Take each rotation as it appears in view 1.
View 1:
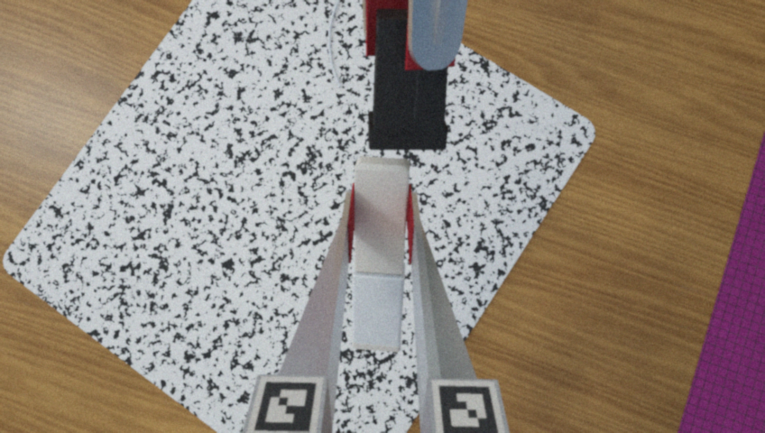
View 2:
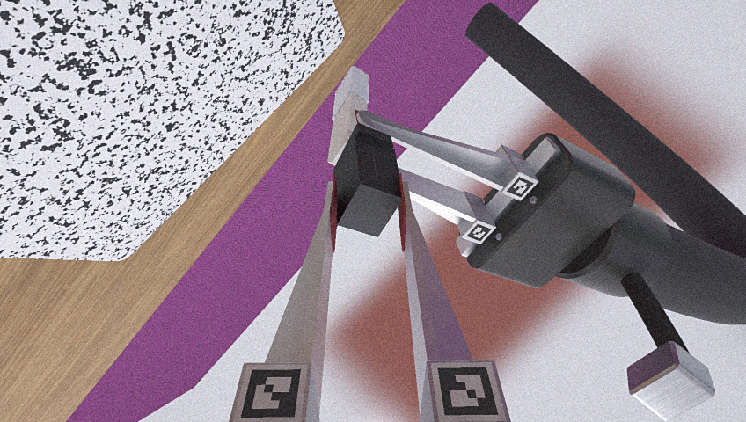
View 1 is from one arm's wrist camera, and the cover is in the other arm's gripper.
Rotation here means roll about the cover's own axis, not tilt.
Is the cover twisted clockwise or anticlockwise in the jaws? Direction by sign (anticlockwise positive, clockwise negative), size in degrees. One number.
-26
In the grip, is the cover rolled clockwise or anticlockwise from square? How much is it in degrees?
26° clockwise
